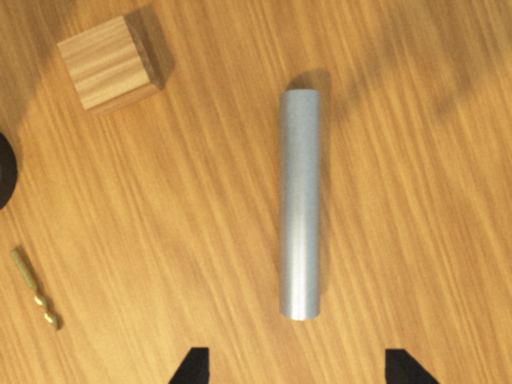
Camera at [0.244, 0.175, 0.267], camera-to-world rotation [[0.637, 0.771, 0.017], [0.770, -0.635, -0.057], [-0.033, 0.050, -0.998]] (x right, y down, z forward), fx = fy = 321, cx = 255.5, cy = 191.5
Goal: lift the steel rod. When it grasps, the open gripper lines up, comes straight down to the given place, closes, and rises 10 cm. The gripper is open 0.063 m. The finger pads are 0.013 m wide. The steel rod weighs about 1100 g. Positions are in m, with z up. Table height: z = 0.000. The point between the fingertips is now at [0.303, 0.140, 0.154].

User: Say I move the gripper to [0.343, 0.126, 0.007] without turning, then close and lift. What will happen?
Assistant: It swings in the fingers, since they grip too far from its center of mass.
